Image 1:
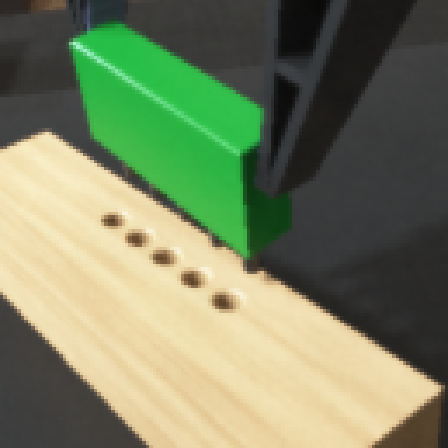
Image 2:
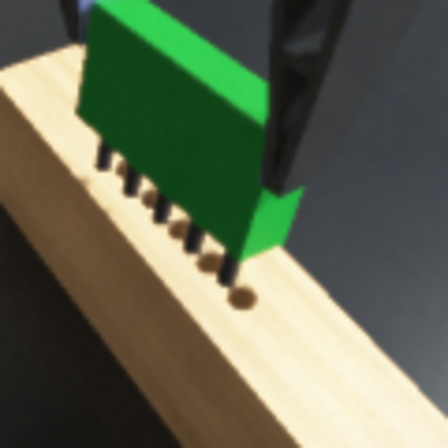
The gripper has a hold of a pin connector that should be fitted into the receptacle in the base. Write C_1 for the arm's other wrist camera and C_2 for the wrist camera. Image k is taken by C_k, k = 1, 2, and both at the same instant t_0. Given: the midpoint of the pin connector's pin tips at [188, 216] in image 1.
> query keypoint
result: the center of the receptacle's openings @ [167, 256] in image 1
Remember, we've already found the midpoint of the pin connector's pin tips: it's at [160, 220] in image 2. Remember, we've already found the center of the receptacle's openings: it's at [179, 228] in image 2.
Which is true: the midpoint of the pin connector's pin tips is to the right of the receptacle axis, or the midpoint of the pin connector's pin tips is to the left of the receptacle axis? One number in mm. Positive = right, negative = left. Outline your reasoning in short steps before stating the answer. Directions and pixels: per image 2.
Leading end at [160, 220], receptacle at [179, 228]
Gap along the axis ≈ 5.7 mm
Pushed straight in, it lands at [154, 241]
Its miss has a component of 20.9 px left
Scale that way ≈ 5.94 px/mm
Offset = 20.9 / 5.94 = 3.5 mm
Final answer: -3.5
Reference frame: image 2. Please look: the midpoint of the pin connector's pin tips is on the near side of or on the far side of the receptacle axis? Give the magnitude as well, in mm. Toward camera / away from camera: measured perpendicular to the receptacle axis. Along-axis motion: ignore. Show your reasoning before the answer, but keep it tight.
Image 2: leading end at [160, 220], receptacle at [179, 228]
Image 1: leading end at [188, 216], receptacle at [167, 256]
Let g be the gap along the axis, d the offset away from image 2's camera, and s the offset to the right in image 2
s ≈ -3.5 mm
In image 2 it looks 0.4 mm out along the axis: 0.65 g + 0.76 d + 0.01 s = 0.4
In image 1 it looks 6.4 mm out along the axis: 0.8 g - 0.58 d + 0.16 s = 6.4
Solving: g = 5.6 mm, d = -4.2 mm
Final answer: Near side, 4.2 mm
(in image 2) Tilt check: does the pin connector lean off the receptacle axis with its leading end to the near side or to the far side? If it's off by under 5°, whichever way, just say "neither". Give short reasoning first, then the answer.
If it were straight, the pin connector would be seen about 40° from end-on
It's seen about 52° from end-on
Its rear end leans 52 - 40 = 12° to the far side, so its leading end points to the near side
Final answer: Near side
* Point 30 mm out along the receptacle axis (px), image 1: [149, 103]
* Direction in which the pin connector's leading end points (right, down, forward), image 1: [0.16, 0.74, 0.65]
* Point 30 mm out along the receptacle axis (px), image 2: [216, 100]
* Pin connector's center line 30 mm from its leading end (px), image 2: [199, 58]
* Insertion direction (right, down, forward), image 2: [-0.12, 0.69, 0.71]
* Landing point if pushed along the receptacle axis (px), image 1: [190, 242]
